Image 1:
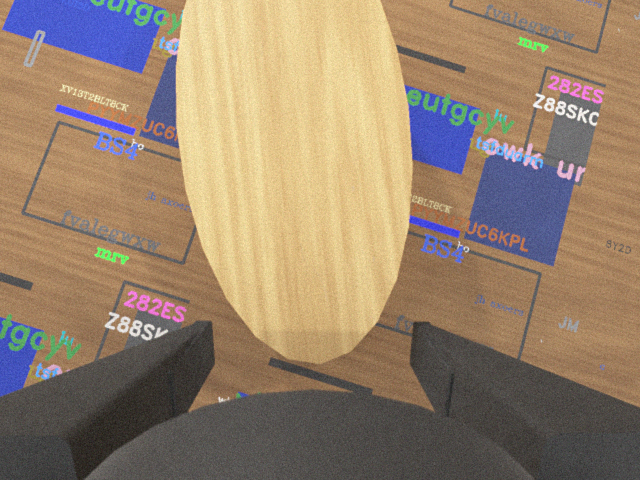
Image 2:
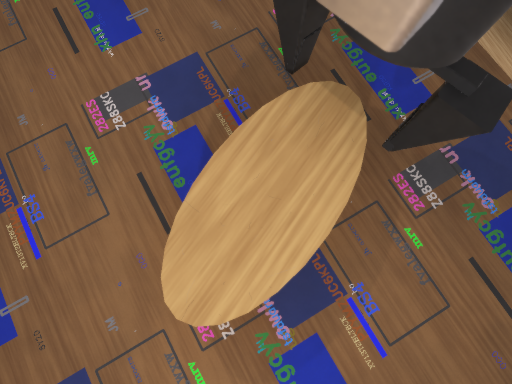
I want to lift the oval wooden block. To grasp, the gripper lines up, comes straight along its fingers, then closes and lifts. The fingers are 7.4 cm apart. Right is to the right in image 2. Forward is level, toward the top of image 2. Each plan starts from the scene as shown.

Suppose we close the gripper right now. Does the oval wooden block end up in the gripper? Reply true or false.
false

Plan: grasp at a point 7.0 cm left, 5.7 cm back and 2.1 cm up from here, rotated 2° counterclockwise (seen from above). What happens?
The fingers miss it, and close on air.

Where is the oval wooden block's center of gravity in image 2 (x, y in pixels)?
(268, 198)

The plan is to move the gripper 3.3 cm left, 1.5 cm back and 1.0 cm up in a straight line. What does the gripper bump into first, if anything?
The oval wooden block
